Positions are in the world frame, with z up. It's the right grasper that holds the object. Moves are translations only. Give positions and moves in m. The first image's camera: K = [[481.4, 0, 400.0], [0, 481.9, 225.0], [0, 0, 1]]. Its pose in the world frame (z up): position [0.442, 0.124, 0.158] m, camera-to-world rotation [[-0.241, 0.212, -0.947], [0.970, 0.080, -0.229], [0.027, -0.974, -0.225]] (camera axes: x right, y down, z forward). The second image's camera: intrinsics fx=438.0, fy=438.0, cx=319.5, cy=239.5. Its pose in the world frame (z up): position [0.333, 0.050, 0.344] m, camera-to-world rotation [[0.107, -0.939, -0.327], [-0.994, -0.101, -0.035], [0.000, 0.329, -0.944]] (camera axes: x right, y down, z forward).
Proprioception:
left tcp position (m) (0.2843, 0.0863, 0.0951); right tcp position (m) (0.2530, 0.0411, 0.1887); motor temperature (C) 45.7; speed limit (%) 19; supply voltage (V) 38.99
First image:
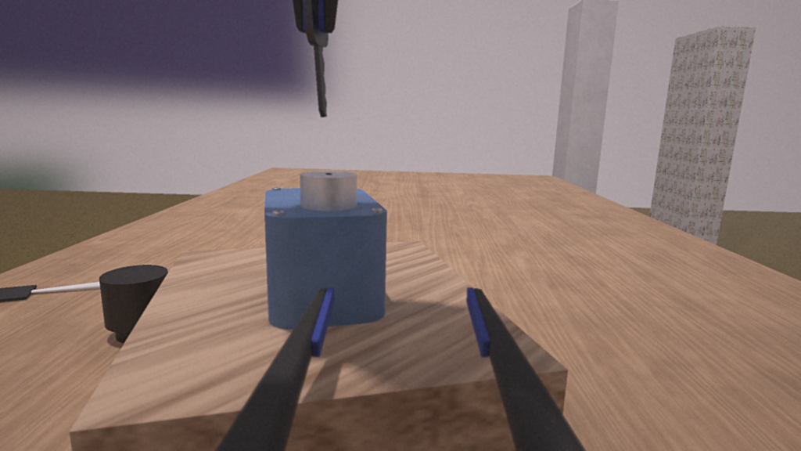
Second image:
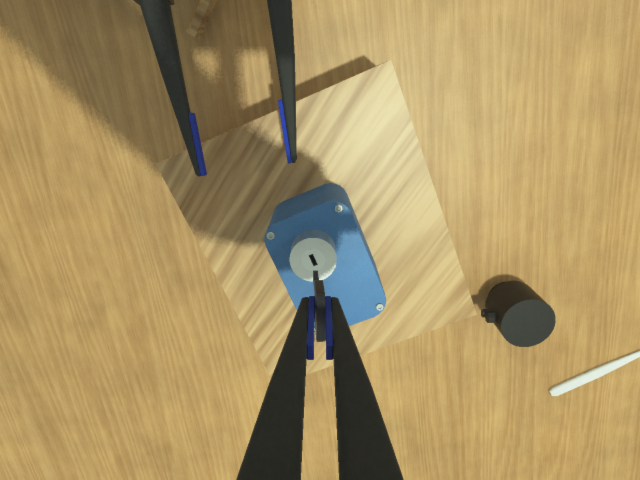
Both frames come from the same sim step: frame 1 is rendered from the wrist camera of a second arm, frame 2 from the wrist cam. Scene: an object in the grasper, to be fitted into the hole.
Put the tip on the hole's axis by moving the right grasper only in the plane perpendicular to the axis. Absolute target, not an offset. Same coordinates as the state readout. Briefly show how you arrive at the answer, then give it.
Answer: Now at (0.2530, 0.0411, 0.1887)
Move by (-0.0024, 0.0010, 0.0000)
x: 0.2530 - 0.0024 = 0.2506
y: 0.0411 + 0.0010 = 0.0421
z: 0.1887 + 0.0000 = 0.1887
Answer: (0.2506, 0.0421, 0.1887)

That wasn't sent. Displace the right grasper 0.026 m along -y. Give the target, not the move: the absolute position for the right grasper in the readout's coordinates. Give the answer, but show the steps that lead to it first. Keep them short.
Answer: Now at (0.2530, 0.0411, 0.1887)
Move by (0.0000, -0.0260, 0.0000)
x: 0.2530 + 0.0000 = 0.2530
y: 0.0411 - 0.0260 = 0.0151
z: 0.1887 + 0.0000 = 0.1887
Answer: (0.2530, 0.0151, 0.1887)

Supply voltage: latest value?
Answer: 38.99 V
